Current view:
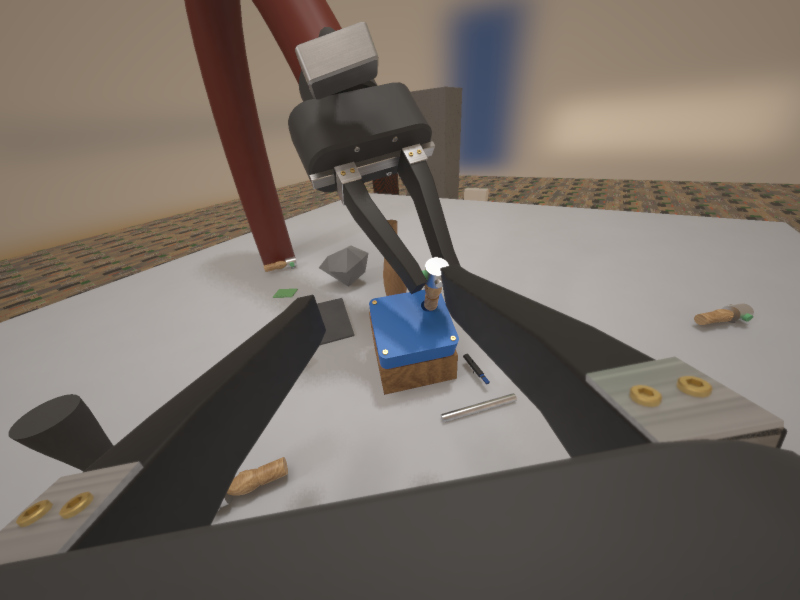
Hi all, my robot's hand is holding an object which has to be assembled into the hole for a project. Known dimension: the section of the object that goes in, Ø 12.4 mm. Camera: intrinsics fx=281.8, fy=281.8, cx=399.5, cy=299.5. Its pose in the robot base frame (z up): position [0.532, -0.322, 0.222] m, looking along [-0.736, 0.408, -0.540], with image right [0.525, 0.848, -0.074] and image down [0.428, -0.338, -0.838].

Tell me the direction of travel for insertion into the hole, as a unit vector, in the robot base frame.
[-0.35, 0.12, -0.93]
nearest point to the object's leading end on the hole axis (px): (428, 303)
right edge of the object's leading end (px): (436, 306)
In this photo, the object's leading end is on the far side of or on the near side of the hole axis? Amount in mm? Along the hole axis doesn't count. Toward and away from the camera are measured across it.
near side, 1.7 mm
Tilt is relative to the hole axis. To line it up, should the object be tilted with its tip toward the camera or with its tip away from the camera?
Tilt it 3° with its tip toward the camera.
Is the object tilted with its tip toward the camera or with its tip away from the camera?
It's tilted 3° with its tip away from the camera.
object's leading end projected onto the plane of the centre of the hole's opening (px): (430, 307)
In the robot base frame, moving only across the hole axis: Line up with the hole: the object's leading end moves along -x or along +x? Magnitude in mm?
-x, 2.5 mm
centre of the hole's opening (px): (428, 305)
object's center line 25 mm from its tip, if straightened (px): (433, 288)
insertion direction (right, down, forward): [-0.01, 0.59, 0.81]
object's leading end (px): (430, 305)
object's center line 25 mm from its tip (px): (433, 289)
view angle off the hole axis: 35°
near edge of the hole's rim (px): (427, 311)
